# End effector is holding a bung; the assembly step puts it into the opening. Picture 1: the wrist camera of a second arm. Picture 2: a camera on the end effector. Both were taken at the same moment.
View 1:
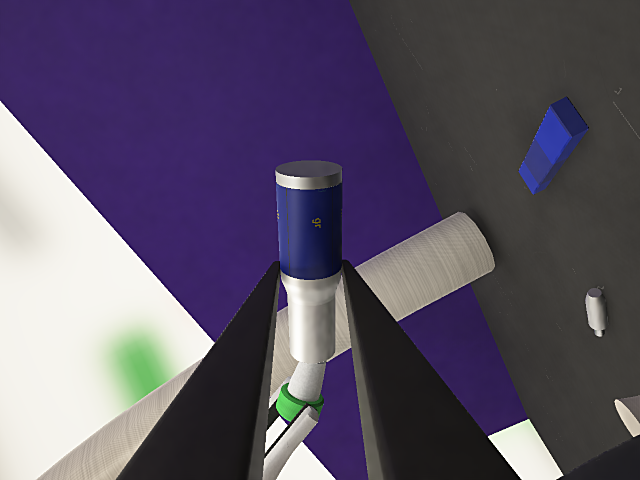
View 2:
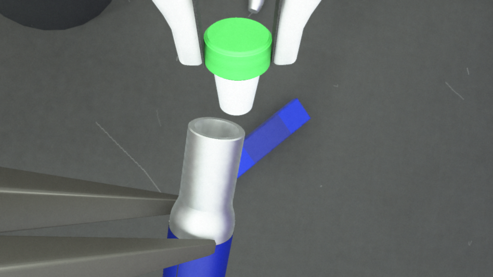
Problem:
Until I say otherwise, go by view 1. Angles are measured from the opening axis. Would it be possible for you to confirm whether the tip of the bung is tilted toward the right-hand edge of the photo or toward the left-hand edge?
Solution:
It is tilted toward the right-hand edge.
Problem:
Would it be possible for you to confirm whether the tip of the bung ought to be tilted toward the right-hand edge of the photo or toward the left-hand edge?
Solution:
It ought to be tilted toward the left-hand edge.
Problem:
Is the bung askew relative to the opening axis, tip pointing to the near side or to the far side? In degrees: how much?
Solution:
14.1 degrees to the far side
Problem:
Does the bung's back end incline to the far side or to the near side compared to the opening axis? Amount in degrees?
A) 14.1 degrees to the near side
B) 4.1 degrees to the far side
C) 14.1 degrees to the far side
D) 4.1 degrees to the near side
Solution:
A
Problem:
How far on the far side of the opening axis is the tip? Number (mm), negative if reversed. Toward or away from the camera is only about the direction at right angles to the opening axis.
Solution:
5.4
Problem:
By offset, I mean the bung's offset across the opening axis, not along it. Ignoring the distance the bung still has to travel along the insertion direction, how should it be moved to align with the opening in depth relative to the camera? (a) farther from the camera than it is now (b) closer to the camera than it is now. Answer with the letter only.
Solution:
b
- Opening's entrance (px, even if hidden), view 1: [312, 349]
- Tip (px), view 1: [314, 357]
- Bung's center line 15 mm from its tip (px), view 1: [304, 389]
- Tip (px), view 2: [236, 104]
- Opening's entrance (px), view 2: [216, 127]
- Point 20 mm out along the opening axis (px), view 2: [226, 67]
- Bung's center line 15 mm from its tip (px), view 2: [237, 66]
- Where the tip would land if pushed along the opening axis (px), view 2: [232, 127]
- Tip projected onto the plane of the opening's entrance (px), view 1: [314, 341]
